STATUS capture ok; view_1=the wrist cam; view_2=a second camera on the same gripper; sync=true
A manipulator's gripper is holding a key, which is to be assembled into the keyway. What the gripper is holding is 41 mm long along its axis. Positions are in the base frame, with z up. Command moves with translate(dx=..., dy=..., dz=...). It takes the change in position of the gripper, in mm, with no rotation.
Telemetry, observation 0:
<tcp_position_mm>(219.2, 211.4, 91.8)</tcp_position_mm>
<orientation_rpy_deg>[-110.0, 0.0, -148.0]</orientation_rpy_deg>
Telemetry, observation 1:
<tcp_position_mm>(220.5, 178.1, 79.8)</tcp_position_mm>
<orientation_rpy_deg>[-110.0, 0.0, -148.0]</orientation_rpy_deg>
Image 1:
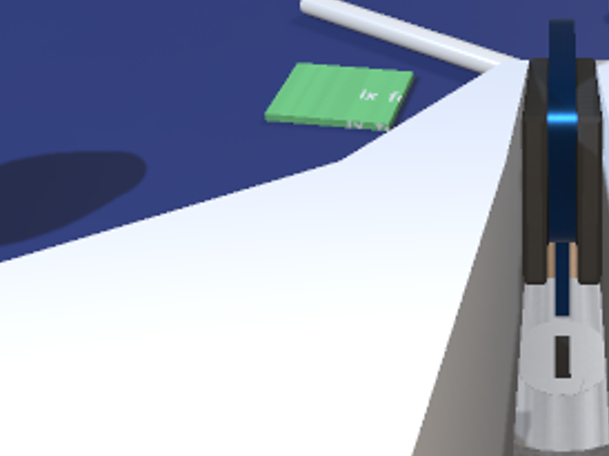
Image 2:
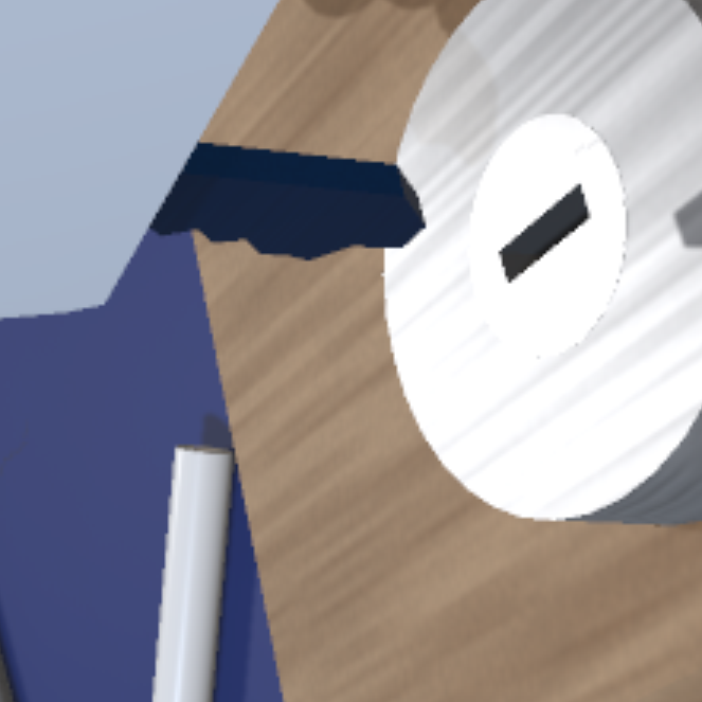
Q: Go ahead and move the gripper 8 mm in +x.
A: translate(dx=8.0, dy=0.0, dz=0.0)
